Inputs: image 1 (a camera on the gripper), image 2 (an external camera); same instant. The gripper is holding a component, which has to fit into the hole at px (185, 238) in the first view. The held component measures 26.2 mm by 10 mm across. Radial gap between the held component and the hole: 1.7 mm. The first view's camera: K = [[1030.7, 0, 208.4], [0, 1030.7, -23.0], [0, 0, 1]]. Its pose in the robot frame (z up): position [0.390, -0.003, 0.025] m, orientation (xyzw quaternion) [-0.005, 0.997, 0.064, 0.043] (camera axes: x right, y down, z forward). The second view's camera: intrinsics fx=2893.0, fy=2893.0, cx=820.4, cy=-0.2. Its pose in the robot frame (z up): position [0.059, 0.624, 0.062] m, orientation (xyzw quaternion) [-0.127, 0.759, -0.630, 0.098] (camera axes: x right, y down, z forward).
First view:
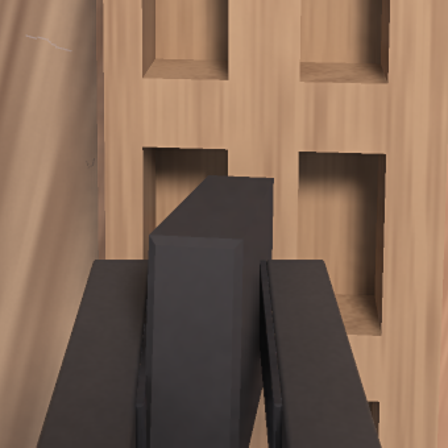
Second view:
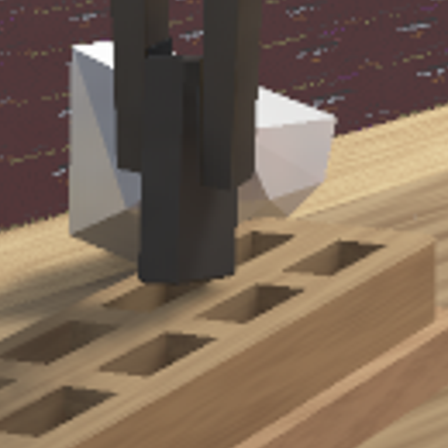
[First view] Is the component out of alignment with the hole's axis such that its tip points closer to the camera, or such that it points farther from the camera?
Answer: farther
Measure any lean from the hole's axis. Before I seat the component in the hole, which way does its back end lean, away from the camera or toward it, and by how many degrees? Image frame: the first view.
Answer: Toward the camera, by 10.2 degrees.
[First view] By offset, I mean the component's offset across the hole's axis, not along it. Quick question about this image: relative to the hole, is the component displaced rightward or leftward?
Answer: It's displaced rightward.
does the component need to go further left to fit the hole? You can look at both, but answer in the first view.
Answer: yes
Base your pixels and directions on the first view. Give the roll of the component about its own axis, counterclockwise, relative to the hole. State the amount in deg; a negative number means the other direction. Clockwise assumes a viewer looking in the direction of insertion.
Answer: 0.0
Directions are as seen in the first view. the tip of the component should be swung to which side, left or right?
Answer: left
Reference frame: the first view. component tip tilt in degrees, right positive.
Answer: 4.5
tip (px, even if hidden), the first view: [239, 261]
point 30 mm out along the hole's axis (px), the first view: [159, 326]
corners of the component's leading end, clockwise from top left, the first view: [214, 180], [268, 182], [265, 344], [211, 341]
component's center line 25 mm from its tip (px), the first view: [221, 302]
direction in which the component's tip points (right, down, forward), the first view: [0.13, 0.06, 0.99]
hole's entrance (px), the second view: [157, 292]
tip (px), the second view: [187, 280]
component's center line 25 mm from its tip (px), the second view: [190, 171]
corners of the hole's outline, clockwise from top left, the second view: [97, 306], [165, 272], [215, 278], [149, 312]
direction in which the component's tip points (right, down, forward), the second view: [-0.03, 1.00, -0.01]
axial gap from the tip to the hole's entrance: 4.3 mm
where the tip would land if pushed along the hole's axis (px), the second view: [187, 298]
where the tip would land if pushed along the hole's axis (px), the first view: [241, 251]
